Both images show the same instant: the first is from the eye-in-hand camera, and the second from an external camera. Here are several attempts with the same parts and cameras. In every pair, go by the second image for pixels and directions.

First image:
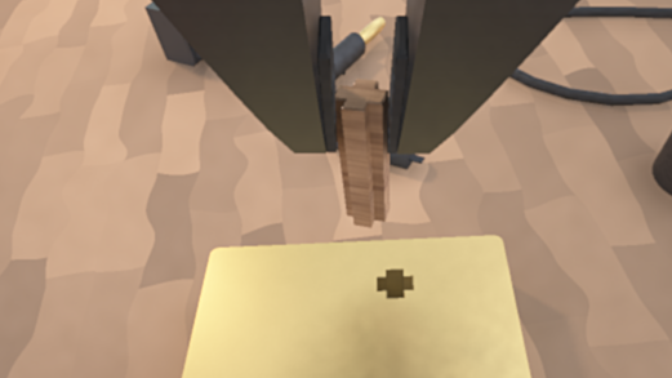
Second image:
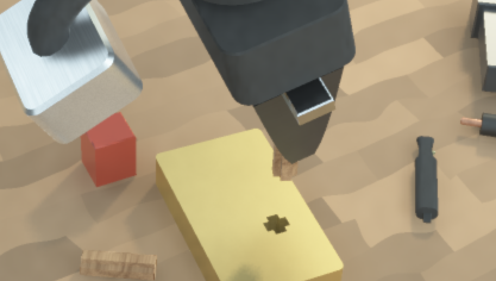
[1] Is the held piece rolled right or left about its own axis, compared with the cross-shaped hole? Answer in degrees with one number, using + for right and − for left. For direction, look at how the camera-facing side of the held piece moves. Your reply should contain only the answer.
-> -16

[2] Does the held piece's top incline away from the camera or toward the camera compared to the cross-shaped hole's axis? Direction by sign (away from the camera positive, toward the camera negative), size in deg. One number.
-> 0

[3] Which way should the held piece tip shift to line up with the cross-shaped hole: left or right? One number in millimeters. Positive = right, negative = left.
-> -1.2

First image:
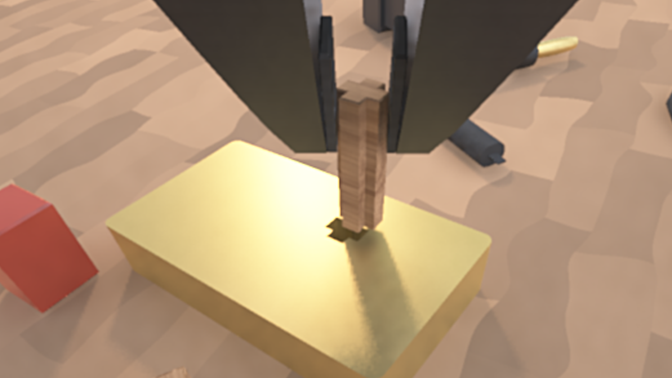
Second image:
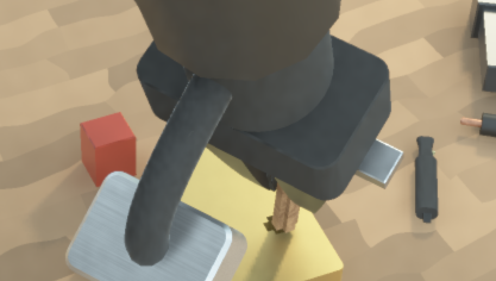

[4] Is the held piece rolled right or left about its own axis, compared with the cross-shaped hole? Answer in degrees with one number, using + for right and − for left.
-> 4

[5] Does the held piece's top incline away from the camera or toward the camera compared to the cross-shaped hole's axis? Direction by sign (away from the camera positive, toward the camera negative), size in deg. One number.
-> -3

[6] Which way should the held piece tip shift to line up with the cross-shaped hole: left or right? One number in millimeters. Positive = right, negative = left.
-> -3.3

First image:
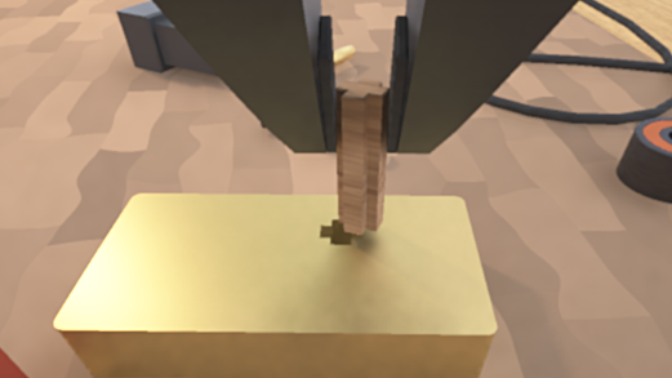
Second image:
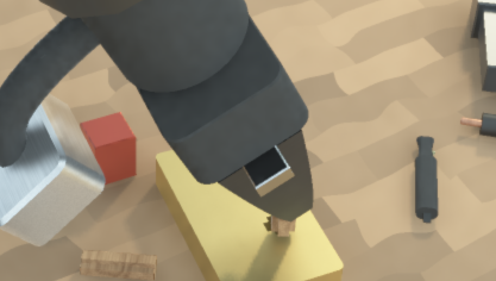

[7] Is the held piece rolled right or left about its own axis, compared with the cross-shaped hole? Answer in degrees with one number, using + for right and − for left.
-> -22

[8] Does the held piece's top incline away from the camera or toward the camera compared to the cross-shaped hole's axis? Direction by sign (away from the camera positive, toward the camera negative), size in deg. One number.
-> 0

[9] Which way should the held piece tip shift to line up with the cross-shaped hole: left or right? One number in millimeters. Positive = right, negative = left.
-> -2.7

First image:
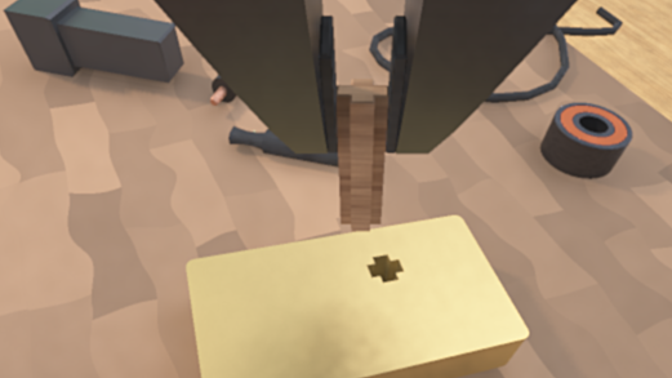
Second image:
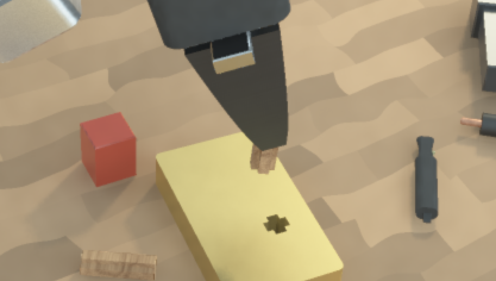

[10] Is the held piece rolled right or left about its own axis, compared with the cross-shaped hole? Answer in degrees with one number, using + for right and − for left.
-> -18

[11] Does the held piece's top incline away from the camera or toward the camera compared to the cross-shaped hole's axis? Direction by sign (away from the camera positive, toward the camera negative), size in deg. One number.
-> 5

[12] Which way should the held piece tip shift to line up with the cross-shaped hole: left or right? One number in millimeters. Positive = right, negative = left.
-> 8.0

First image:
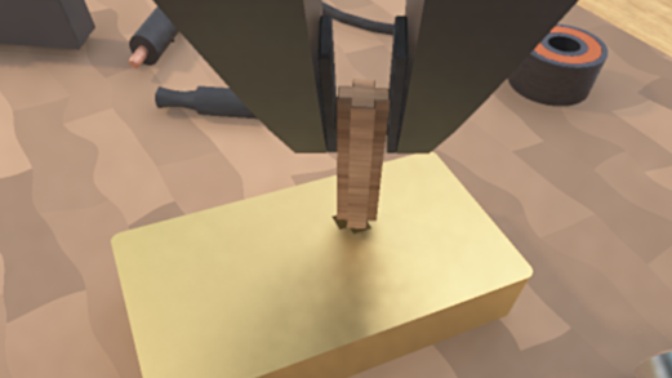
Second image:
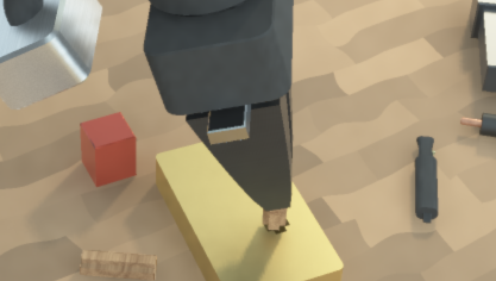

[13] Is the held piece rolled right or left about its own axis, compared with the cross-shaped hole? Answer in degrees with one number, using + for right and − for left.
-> -26

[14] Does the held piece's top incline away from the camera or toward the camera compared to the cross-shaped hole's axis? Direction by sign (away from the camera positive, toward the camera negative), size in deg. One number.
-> 0

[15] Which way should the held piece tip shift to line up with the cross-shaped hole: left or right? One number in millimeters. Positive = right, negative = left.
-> 1.2
